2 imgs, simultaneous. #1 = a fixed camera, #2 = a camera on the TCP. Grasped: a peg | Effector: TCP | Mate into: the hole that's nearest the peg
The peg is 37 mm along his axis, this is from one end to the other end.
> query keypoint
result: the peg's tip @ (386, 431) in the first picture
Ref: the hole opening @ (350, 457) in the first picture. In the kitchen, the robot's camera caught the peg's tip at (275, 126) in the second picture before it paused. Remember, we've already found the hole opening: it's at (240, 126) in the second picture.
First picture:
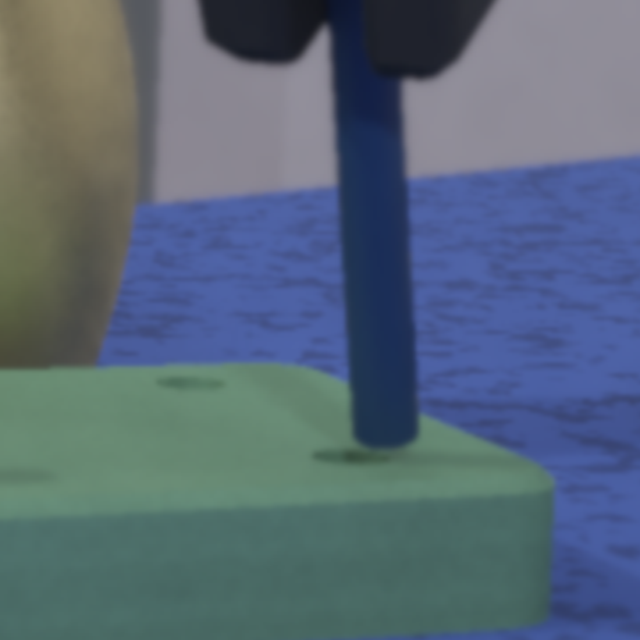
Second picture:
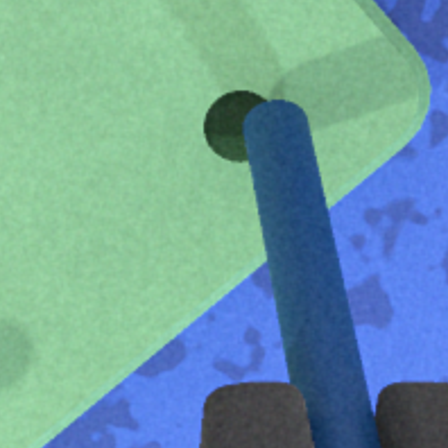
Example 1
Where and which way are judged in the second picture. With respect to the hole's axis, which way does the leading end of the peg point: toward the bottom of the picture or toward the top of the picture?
up

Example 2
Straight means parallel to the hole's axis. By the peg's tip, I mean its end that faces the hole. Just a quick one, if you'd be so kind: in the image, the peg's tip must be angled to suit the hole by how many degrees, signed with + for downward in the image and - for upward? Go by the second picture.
+23.2°

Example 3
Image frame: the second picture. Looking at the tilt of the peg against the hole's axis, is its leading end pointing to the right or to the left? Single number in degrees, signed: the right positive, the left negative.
-1.8

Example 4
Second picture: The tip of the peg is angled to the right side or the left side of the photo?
It is angled to the left side.

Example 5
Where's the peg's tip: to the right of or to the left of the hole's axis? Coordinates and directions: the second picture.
right

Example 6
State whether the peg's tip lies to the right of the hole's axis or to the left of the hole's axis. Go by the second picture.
right
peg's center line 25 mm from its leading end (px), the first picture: (368, 105)
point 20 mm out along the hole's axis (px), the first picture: (363, 162)
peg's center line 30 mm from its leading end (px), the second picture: (333, 410)
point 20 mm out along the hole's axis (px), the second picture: (270, 192)
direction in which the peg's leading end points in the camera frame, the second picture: [0.00, -0.59, 0.81]
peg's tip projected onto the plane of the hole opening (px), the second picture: (272, 120)
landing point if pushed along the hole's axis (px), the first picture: (384, 459)

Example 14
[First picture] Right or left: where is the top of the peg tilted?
left

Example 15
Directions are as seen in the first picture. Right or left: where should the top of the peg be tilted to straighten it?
right
